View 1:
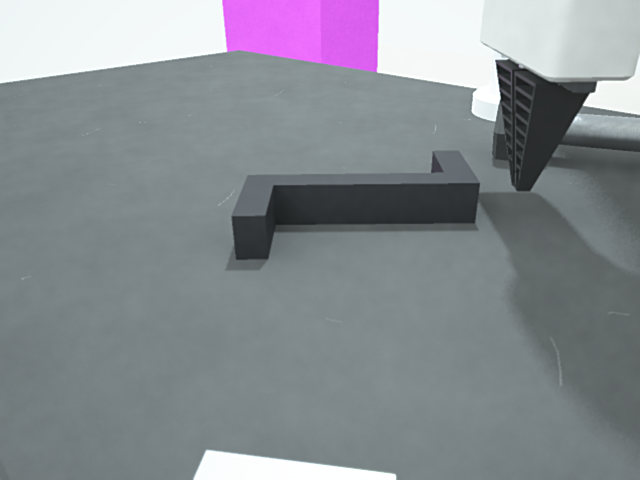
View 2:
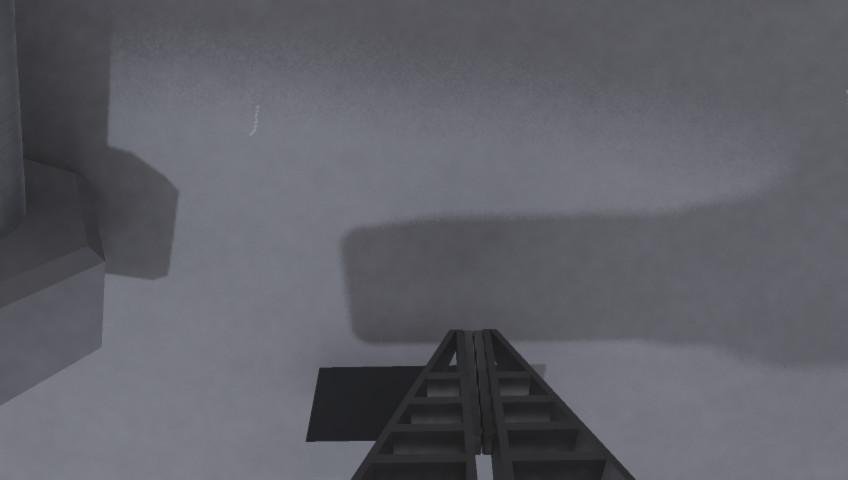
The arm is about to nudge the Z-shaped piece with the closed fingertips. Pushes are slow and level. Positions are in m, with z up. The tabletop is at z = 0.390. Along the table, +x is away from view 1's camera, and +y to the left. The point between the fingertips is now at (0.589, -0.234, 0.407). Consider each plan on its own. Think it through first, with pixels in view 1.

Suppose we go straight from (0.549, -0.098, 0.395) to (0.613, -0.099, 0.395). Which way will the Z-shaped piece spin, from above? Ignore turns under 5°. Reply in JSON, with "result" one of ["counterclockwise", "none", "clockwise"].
Center of mass: (360, 198)
Path: (293, 238) to (300, 194)
Looking along the push, its line passes 0.038 m left of the center of mass.
Pushing on the left turns it clockwise.
Answer: {"result": "clockwise"}

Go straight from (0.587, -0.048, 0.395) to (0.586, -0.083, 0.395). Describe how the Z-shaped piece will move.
Center of mass: (360, 198)
Path: (216, 211) to (272, 211)
The line of the push goes through the center of mass.
That leaves almost no lever to turn it.
Answer: It slides along with almost no turn.

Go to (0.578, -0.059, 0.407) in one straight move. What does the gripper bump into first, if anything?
Path of the gripper's tip: (520, 187) to (230, 200)
Height above the table: 0.017 m to 0.017 m
After 0.024 m, a finger hits the Z-shaped piece at (471, 170).
Answer: The Z-shaped piece
